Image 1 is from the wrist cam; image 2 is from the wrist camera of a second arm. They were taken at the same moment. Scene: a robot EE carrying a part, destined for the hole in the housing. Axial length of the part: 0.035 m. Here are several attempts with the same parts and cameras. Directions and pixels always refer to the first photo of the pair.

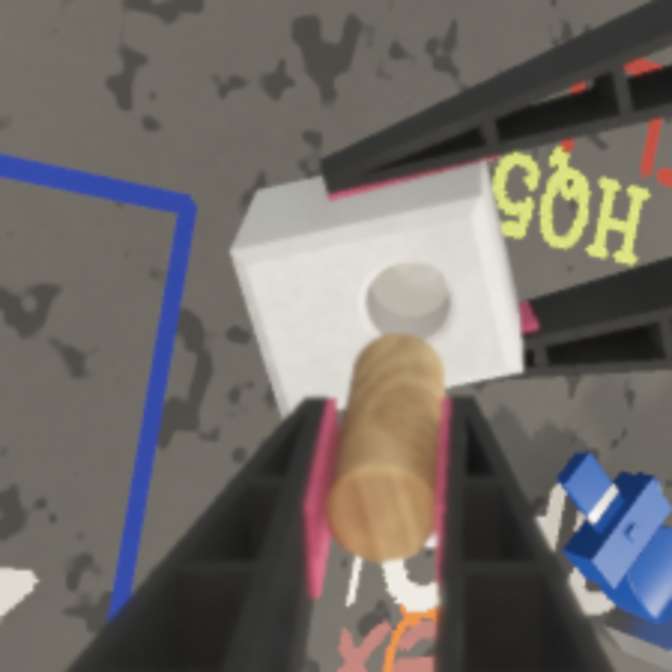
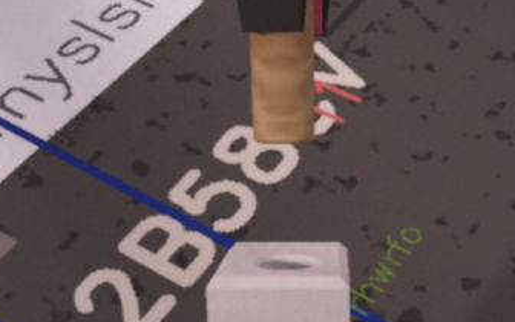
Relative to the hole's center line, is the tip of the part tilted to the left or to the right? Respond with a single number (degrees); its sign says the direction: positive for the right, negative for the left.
0.0
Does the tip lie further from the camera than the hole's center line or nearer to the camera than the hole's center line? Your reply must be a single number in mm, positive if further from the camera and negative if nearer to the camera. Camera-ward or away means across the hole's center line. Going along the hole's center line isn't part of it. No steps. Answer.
0.0
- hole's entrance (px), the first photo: (407, 305)
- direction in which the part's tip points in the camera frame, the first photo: [0.02, -0.44, 0.90]

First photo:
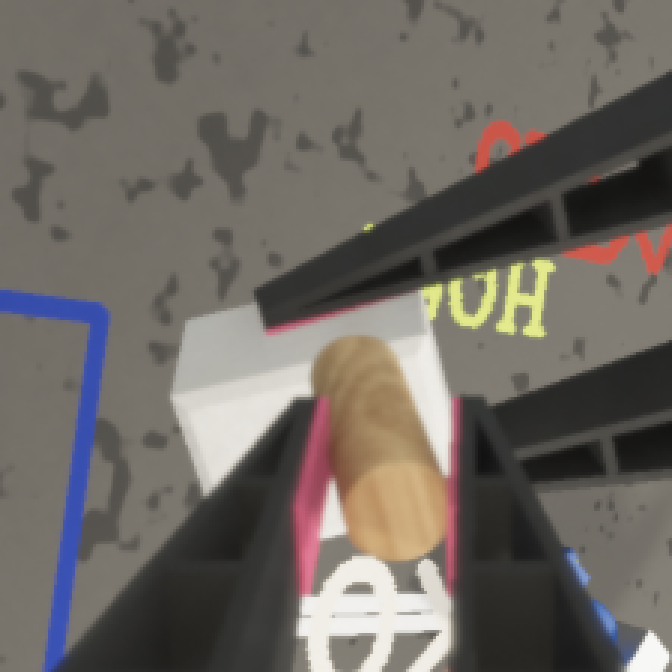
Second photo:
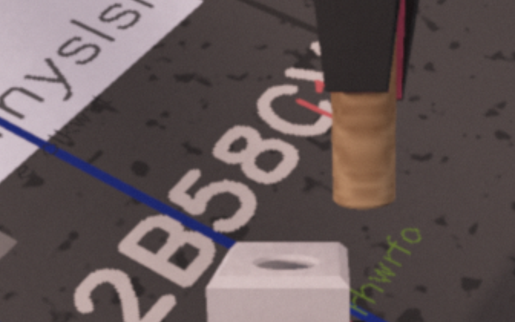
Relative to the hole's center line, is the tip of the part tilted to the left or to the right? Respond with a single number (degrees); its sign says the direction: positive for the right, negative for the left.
-6.1
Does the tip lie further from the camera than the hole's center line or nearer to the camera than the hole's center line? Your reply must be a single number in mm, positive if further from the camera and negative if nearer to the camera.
-15.3
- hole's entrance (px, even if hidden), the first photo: (354, 444)
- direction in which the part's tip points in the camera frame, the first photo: [-0.18, -0.43, 0.89]

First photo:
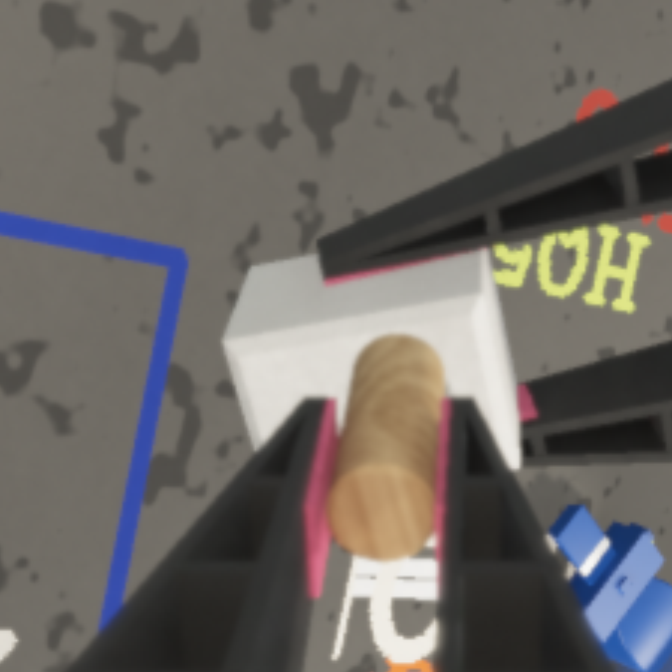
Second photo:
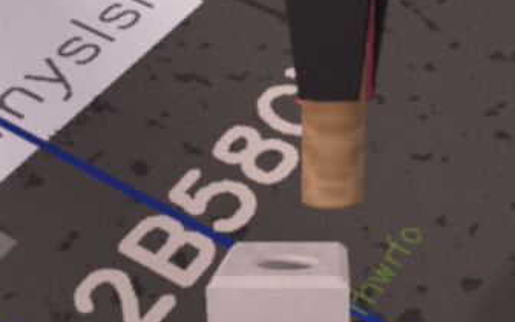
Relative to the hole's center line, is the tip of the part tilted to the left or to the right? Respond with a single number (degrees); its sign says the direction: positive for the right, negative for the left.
0.0
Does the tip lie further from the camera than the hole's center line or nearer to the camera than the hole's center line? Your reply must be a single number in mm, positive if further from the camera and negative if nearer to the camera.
-9.1
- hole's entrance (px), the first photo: (403, 400)
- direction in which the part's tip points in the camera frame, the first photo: [0.02, -0.44, 0.90]
